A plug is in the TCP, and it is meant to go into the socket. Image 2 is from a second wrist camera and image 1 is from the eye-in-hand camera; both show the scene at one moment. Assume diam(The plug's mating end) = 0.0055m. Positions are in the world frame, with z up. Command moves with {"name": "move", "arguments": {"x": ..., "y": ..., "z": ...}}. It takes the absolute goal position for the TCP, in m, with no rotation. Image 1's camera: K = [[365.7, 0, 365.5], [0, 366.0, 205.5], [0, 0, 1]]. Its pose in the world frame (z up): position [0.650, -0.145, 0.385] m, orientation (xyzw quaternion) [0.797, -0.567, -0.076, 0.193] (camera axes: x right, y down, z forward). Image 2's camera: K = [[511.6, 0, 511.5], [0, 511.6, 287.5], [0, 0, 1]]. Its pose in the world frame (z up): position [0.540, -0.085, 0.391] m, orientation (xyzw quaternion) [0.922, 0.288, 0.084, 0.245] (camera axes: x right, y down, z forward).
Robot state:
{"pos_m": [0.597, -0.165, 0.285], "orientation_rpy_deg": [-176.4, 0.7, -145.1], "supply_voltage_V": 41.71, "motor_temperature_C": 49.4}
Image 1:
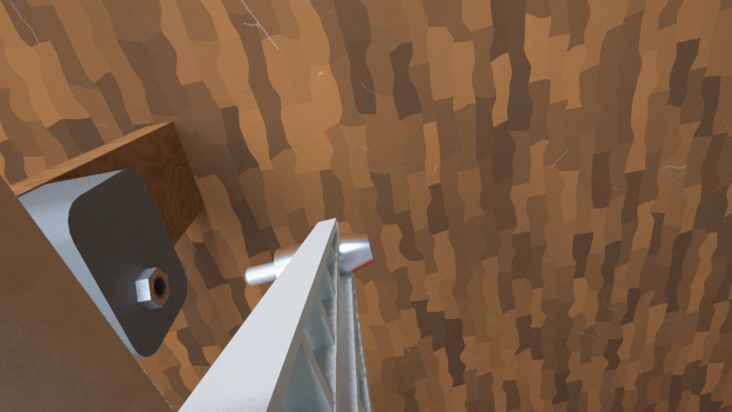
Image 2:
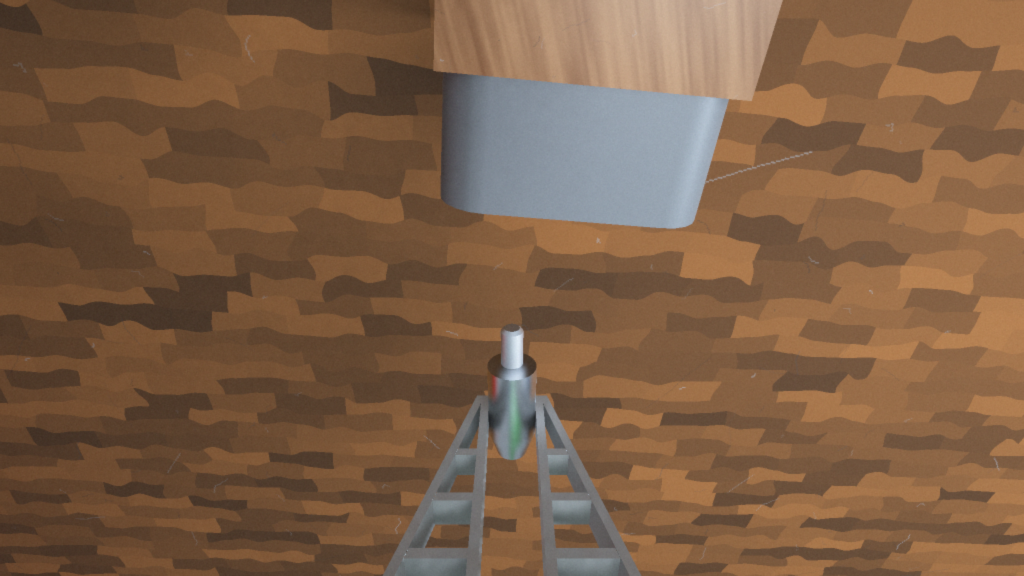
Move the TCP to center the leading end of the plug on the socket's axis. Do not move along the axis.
{"name": "move", "arguments": {"x": 0.597, "y": -0.165, "z": 0.280}}
